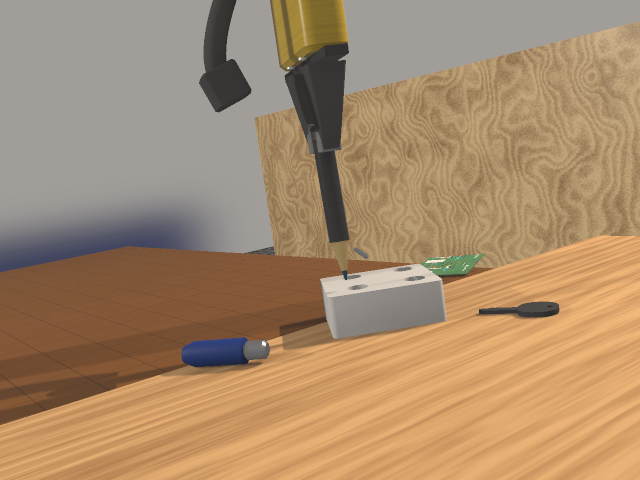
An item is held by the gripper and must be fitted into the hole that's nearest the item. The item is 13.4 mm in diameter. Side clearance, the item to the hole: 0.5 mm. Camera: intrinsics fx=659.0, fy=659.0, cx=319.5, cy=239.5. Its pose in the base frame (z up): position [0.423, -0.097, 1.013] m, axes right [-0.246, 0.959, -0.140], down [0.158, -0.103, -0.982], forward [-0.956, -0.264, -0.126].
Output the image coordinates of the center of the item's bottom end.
(346, 280)
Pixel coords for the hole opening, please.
(357, 287)
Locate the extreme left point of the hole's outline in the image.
(346, 288)
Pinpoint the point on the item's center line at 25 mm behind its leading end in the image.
(339, 242)
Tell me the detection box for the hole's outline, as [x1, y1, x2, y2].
[346, 284, 368, 289]
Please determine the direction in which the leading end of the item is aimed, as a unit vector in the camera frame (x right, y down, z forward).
[0.17, 0.98, 0.04]
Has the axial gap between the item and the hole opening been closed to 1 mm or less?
No
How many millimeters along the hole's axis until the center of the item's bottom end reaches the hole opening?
6.3 mm
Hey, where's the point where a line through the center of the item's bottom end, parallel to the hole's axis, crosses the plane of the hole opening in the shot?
(347, 289)
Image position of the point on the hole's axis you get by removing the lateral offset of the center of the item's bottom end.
(356, 277)
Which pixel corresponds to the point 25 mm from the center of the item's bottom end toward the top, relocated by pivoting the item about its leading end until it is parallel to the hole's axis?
(340, 242)
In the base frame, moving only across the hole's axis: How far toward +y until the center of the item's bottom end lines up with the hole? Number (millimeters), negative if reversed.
6.2
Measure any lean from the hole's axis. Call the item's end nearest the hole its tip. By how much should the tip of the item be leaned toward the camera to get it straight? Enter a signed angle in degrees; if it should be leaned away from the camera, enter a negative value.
-5°
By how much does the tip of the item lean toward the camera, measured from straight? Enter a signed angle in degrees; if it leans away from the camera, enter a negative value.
5°
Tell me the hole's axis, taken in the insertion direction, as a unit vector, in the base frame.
[0.00, 0.00, -1.00]
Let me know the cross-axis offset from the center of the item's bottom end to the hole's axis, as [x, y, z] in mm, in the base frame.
[-3.8, 6.2, 0.0]
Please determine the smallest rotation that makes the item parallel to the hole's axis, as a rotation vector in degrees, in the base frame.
[-3, 4, 0]
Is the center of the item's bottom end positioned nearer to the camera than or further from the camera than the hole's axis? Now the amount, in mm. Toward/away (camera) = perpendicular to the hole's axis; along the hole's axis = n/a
Hard to tell from this view: probably between 12.0 mm nearer and 2.0 mm further. A closer look or another angle would help.
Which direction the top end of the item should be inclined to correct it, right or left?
It should be inclined to the right.
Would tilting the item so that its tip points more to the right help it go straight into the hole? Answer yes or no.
no
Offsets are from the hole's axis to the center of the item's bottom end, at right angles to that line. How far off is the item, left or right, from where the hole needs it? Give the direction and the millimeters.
6.9 mm left
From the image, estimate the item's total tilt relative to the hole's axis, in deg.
5
